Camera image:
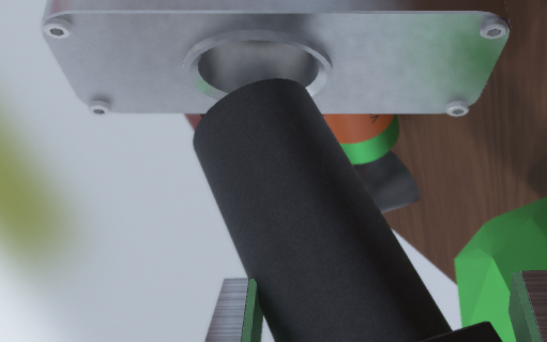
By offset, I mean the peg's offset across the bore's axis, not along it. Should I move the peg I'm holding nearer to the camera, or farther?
I should move it farther.
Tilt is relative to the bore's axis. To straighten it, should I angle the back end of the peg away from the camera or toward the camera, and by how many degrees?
Away from the camera, 13 degrees
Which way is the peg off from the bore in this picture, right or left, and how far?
Left, 1 mm
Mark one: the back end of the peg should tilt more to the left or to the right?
left
